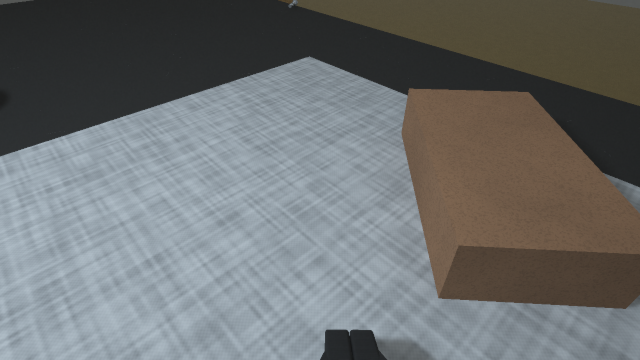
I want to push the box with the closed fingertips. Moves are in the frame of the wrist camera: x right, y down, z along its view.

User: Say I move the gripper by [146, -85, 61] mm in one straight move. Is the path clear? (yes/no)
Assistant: no
